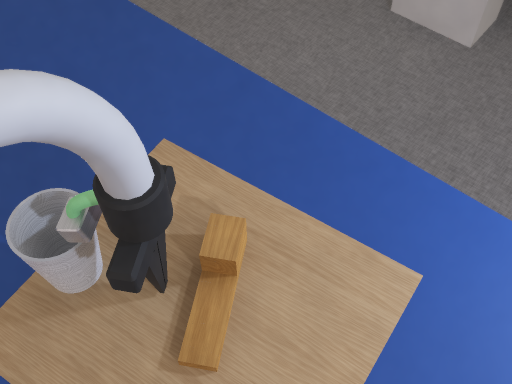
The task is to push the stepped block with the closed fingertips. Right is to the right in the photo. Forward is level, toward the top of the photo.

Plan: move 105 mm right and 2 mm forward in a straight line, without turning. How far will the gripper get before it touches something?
About 37 mm
